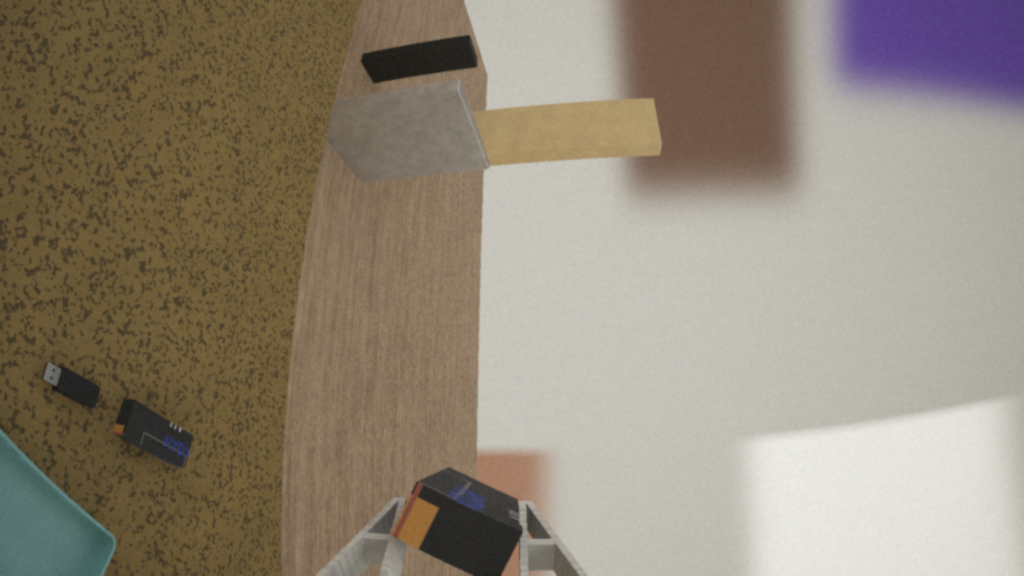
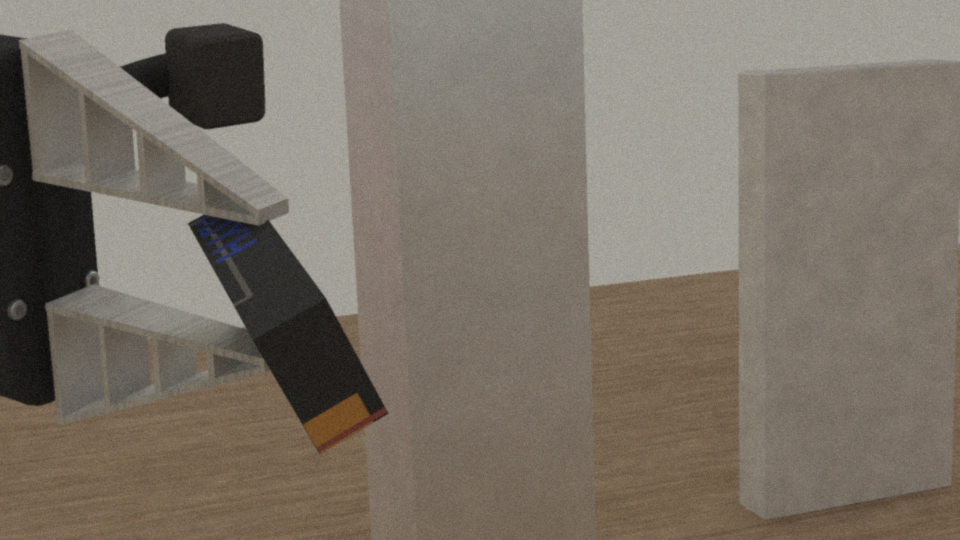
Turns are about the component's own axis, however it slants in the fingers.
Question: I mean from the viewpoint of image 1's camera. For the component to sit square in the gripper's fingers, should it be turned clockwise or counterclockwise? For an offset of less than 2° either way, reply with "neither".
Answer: Counterclockwise
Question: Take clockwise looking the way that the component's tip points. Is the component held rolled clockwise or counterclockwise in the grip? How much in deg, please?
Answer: 25° clockwise
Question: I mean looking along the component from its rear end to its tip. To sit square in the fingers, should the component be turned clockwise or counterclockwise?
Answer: Counterclockwise
